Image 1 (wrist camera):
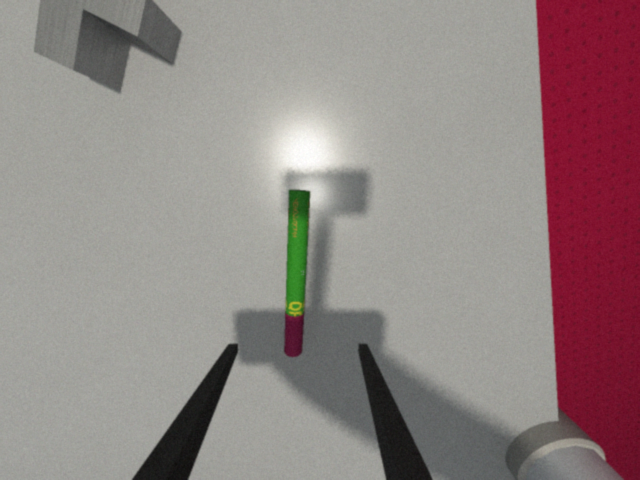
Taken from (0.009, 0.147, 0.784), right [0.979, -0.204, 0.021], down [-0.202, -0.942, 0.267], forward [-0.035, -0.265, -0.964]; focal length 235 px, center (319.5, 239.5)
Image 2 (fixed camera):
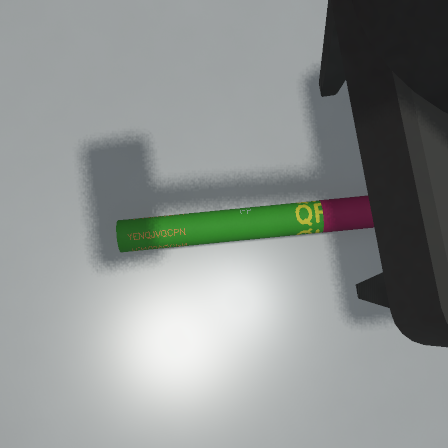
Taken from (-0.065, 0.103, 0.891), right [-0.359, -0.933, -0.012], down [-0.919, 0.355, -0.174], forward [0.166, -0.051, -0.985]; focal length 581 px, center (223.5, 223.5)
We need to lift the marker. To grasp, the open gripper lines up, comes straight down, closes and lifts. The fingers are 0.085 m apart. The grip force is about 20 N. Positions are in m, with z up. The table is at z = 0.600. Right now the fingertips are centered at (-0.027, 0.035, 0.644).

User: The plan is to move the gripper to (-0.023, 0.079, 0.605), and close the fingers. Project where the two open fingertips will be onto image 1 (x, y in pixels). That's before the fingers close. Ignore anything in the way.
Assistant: (240, 267) and (345, 268)

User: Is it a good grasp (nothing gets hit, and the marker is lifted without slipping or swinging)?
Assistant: Yes

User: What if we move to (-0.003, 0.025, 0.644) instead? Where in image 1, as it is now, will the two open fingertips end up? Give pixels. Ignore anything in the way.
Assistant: (274, 351) and (393, 351)

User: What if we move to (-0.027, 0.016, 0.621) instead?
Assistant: (253, 346) and (356, 346)

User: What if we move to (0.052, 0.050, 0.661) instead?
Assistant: (347, 321) and (486, 322)

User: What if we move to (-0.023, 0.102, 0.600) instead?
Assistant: (234, 239) and (340, 240)

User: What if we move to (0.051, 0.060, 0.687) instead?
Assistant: (349, 337) and (521, 337)

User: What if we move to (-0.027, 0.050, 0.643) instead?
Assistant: (232, 327) and (354, 328)
